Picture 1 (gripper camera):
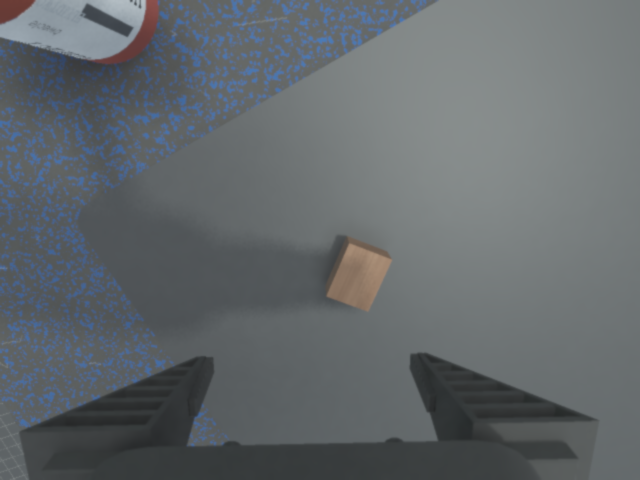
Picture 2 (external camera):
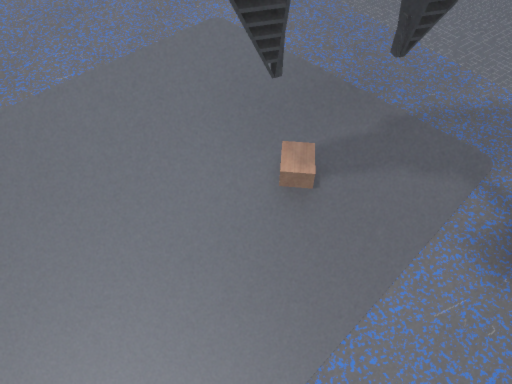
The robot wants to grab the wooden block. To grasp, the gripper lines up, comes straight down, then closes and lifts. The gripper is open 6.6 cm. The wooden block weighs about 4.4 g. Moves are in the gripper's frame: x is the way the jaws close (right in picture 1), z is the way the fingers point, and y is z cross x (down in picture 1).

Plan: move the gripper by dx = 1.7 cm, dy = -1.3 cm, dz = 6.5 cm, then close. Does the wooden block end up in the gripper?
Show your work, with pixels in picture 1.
Open fingertips: [277, 264] and [416, 262]
Their height above the table: 0.2 cm
Way in: clear.
The fingers overlap it by 1.1 cm from their tips.
Width at the pads: 2.2 cm
Once gripped, the pads press on it about 15° from head-on.
Weight: about 4.4 g
Center of mass: [357, 273], 0.4 cm horizontally from the middle of where it's gripped
The pads can hold that.
Answer: Yes

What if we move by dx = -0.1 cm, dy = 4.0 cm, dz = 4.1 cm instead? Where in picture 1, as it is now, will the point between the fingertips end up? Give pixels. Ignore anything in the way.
[310, 393]

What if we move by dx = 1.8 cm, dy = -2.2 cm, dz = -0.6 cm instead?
[369, 307]
